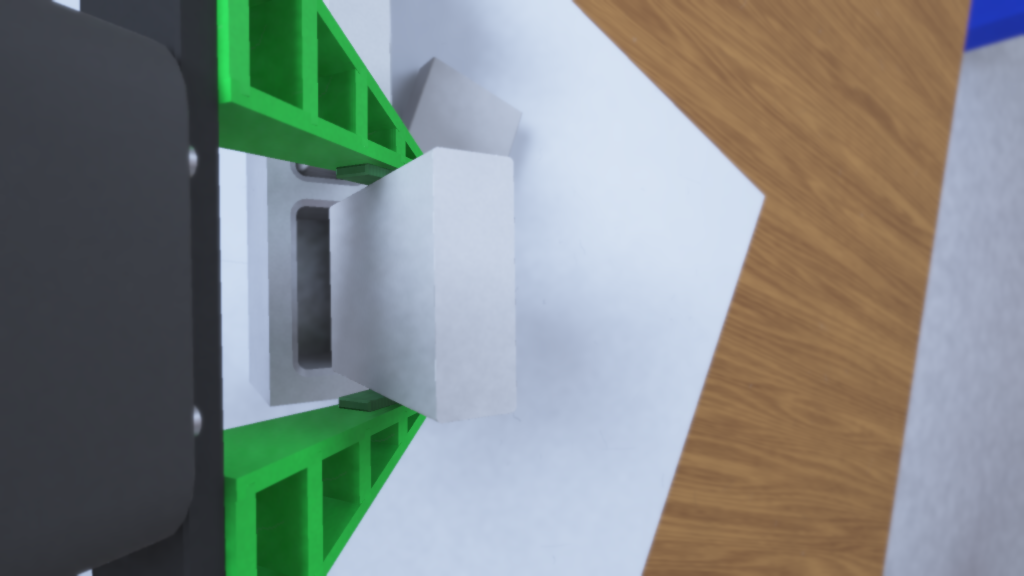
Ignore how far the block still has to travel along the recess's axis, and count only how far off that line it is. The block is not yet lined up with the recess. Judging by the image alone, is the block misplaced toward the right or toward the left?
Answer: Toward the right
